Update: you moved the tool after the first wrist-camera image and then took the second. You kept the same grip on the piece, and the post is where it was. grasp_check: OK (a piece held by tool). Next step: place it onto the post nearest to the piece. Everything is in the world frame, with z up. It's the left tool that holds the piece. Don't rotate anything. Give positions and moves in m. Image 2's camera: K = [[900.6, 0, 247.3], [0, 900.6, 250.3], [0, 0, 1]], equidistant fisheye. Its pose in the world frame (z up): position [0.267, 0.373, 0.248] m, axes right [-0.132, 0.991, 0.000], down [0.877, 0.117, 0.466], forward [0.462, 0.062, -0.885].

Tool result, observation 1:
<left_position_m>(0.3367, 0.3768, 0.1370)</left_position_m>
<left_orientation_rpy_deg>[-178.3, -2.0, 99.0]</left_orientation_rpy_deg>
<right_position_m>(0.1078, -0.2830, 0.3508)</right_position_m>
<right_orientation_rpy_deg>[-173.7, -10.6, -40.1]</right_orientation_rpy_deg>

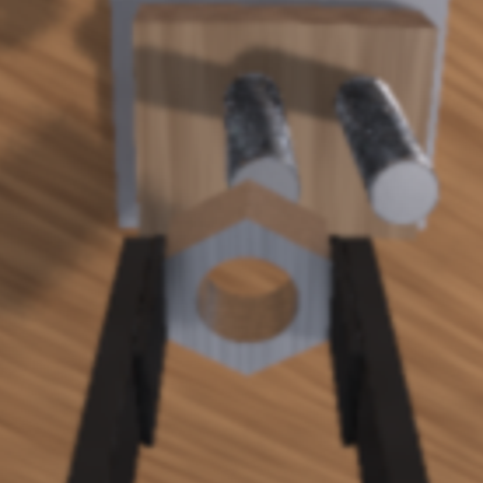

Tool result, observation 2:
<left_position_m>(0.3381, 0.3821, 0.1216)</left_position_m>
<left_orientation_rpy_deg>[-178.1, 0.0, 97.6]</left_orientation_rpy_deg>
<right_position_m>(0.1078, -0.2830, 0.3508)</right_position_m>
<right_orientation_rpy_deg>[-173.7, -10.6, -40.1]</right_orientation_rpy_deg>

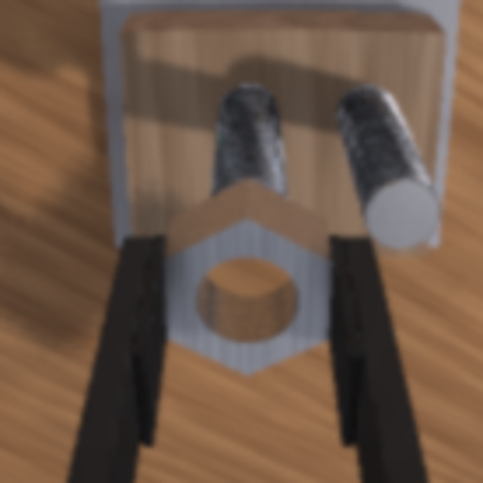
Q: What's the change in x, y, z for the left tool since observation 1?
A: (0.0014, 0.0053, -0.0154)
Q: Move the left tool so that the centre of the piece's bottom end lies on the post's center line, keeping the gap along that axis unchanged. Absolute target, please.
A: (0.3420, 0.3827, 0.1216)
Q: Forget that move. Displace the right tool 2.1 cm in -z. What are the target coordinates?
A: (0.1078, -0.2830, 0.3298)
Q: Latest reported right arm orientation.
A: [-173.7, -10.6, -40.1]
